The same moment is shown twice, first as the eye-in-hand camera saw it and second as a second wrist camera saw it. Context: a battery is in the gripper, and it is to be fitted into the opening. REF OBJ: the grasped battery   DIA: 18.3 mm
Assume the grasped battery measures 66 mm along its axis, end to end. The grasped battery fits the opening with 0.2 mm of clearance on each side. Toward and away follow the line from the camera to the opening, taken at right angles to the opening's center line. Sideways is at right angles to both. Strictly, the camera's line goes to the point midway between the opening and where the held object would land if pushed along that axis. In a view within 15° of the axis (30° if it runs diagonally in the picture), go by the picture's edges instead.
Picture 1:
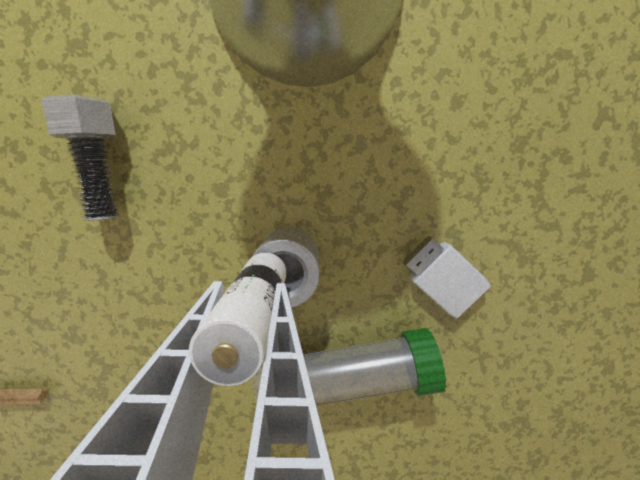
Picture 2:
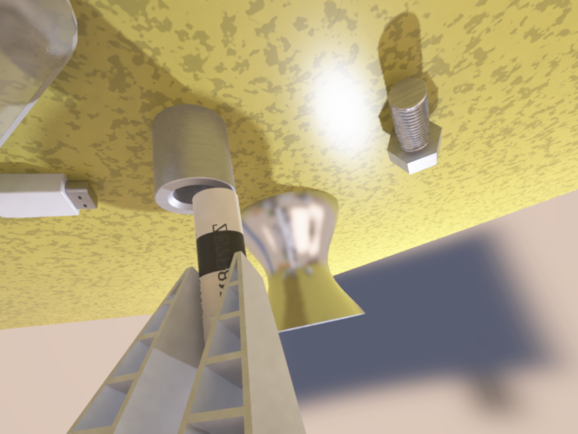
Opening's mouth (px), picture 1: (283, 275)
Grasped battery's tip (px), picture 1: (265, 272)
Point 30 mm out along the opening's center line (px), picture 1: (275, 301)
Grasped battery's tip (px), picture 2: (215, 198)
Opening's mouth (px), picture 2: (197, 198)
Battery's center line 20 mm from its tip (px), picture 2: (220, 243)
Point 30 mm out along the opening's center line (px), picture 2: (203, 267)
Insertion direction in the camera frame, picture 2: [-0.20, -0.91, 0.36]
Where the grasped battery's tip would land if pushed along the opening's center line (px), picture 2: (214, 193)
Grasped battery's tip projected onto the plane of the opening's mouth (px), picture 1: (266, 271)
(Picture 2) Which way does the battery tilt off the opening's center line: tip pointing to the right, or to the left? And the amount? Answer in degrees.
0 degrees
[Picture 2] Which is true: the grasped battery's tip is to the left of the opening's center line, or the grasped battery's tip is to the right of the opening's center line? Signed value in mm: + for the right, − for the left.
7
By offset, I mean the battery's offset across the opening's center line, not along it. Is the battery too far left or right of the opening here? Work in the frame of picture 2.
right
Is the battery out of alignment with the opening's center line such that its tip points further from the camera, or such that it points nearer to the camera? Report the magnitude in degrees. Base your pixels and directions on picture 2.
0 degrees
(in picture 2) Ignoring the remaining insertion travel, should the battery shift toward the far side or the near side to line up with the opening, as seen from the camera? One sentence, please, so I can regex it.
It should shift toward the far side.
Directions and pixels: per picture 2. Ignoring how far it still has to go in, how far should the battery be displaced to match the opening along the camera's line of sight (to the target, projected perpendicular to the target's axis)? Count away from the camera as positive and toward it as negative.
+3 mm
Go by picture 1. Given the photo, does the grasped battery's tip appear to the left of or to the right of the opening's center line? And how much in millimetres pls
8 mm left
